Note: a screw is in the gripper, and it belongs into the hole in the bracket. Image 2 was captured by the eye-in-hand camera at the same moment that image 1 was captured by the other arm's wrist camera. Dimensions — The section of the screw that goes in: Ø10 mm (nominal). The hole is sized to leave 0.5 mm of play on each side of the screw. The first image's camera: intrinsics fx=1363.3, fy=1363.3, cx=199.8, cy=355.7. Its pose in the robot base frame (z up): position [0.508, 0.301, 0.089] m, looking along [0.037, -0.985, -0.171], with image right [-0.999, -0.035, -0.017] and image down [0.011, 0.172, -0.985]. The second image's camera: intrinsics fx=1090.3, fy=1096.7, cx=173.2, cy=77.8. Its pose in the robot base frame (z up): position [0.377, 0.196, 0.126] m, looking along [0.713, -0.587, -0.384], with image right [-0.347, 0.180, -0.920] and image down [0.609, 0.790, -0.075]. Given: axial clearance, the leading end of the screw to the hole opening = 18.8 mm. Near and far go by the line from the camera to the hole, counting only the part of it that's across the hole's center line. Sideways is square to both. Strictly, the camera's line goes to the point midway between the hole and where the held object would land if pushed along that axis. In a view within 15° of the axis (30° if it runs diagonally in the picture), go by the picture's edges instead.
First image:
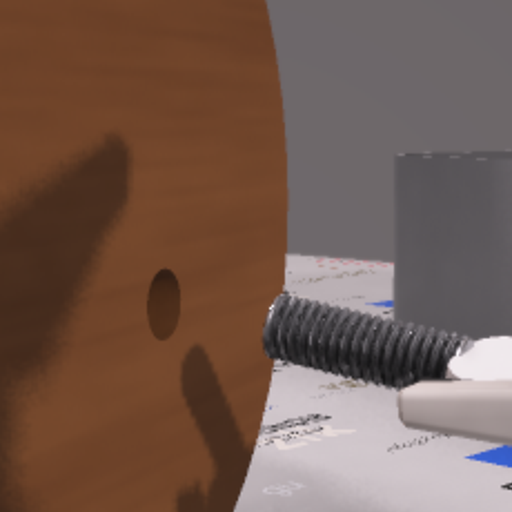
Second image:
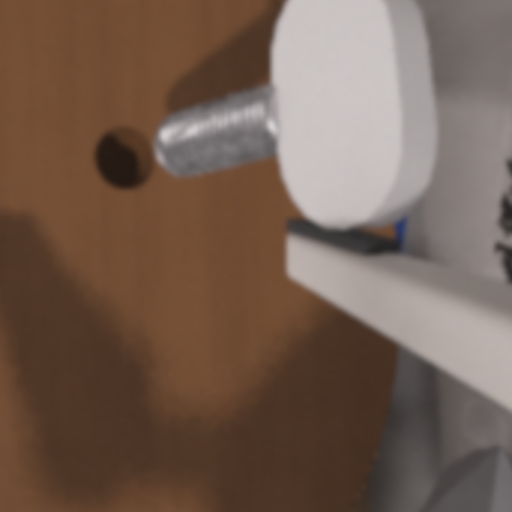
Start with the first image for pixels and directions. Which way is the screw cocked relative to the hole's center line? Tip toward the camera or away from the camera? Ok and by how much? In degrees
Toward, 1 degree
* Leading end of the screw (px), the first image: [275, 325]
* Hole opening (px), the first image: [164, 304]
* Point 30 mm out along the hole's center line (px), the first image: [351, 314]
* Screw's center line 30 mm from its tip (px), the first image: [475, 374]
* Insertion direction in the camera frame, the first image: [-0.90, -0.06, 0.44]
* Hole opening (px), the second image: [125, 158]
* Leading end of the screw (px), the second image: [179, 145]
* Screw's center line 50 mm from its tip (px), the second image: [412, 80]
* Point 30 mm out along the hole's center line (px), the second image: [197, 124]
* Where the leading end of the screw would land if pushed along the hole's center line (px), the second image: [136, 165]
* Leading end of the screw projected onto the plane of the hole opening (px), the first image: [161, 319]
